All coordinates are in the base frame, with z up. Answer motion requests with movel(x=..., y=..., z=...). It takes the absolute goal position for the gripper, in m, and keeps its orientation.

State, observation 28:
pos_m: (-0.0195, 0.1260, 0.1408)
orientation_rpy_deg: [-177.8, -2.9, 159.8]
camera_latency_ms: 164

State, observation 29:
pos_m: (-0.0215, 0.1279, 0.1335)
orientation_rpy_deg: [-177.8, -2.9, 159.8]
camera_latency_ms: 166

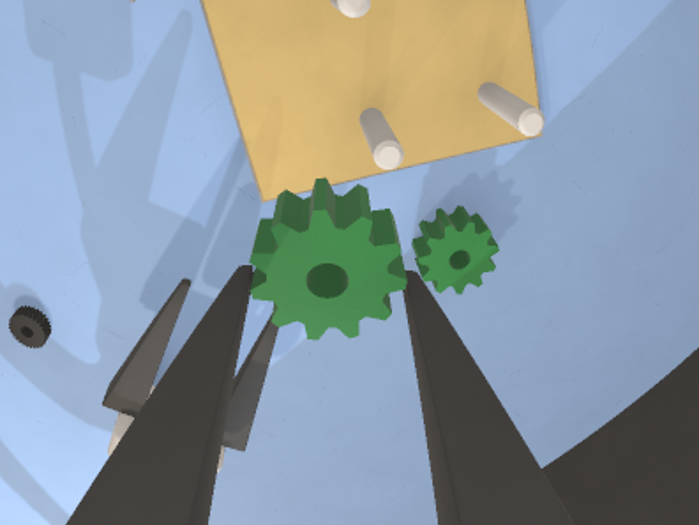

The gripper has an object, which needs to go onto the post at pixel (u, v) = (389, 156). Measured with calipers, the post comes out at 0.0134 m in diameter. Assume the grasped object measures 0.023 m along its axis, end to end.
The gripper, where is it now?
(-0.0215, 0.1279, 0.1335)
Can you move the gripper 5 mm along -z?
movel(x=-0.0215, y=0.1279, z=0.1285)
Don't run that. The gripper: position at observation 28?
(-0.0195, 0.1260, 0.1408)
